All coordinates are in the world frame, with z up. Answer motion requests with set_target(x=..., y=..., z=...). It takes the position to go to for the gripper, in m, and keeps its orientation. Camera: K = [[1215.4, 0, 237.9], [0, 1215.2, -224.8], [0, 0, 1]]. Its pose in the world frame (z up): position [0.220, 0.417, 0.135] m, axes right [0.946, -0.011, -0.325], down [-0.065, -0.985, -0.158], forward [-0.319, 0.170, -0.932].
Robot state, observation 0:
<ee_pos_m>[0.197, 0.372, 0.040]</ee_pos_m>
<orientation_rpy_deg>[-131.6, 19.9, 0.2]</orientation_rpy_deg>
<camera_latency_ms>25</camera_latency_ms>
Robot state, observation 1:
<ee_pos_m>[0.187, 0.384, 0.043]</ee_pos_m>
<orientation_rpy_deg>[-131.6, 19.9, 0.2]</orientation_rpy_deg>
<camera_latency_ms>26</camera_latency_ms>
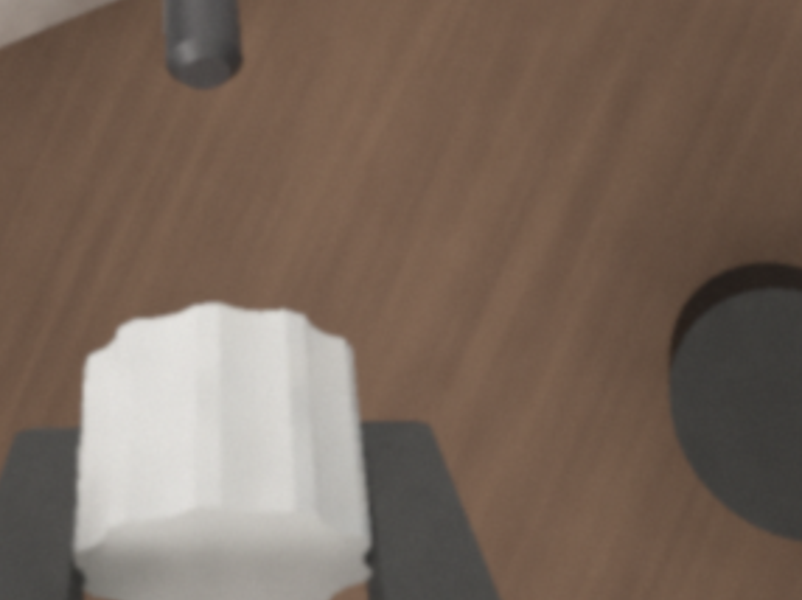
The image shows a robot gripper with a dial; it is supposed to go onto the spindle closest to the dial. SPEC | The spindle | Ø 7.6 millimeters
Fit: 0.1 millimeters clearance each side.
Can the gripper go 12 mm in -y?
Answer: set_target(x=0.187, y=0.372, z=0.043)
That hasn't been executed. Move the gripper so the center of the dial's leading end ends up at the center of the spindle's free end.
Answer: set_target(x=0.179, y=0.405, z=0.024)
